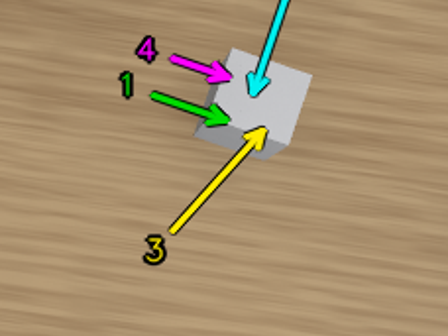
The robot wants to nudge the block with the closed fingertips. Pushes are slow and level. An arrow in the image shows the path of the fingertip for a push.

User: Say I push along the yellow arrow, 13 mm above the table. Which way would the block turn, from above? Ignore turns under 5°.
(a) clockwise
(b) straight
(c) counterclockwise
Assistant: c
